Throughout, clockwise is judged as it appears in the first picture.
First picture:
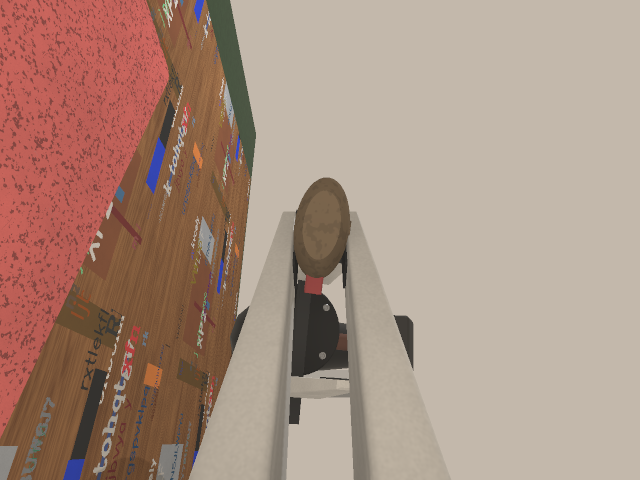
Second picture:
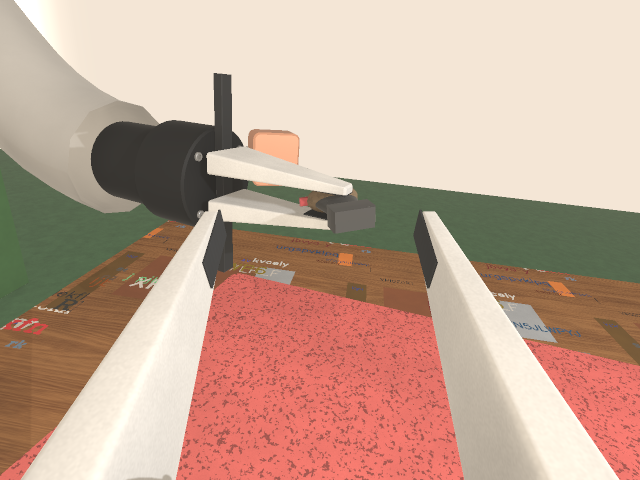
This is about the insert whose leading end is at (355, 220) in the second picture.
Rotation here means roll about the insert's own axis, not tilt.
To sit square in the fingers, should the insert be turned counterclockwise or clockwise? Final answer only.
Counterclockwise
